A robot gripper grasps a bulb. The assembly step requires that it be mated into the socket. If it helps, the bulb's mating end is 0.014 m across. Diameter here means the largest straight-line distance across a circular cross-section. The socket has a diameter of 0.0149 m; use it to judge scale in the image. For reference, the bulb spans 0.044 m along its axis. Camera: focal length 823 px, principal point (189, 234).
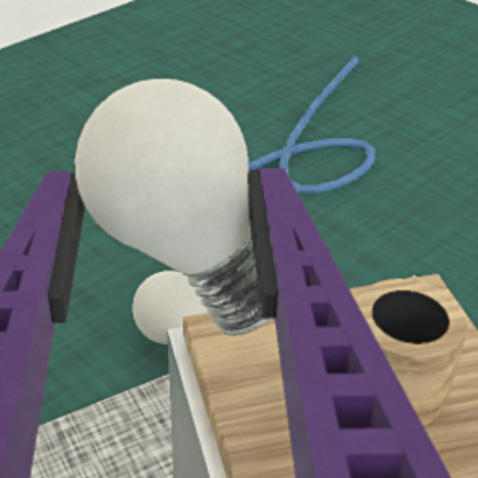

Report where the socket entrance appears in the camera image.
(410, 316)
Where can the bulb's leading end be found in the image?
(254, 311)
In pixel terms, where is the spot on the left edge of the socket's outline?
(371, 310)
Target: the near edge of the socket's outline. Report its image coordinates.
(409, 343)
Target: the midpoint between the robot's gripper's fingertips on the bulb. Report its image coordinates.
(166, 183)
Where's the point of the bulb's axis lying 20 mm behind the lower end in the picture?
(195, 219)
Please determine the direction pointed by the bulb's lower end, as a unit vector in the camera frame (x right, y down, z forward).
[0.51, 0.79, 0.33]
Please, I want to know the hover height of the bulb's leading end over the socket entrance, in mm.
12.7
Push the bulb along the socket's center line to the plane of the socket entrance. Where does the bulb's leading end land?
(251, 361)
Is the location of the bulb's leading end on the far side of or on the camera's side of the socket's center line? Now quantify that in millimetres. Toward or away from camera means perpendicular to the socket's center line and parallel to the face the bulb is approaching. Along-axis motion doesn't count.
18.3 mm to the camera's side
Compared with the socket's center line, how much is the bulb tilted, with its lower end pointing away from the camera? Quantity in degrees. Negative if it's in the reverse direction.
-8
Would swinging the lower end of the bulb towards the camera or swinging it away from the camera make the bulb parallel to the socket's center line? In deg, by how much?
8° away
